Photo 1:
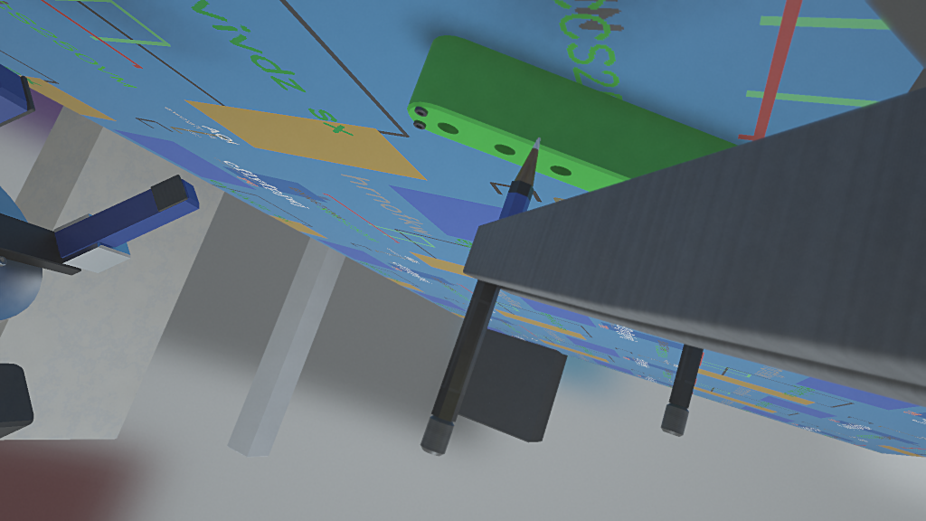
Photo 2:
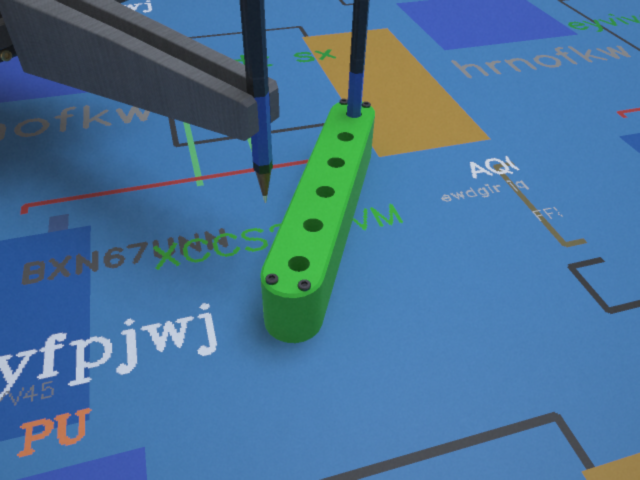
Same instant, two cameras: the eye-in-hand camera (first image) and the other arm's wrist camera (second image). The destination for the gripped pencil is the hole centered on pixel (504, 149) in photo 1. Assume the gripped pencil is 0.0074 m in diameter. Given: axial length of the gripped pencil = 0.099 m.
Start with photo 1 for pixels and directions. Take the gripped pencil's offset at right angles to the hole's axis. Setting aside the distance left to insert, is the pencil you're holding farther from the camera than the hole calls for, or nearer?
Nearer
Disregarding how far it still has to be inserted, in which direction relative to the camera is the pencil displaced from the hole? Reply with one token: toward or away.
toward
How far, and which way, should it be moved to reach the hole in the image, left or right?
9 mm left
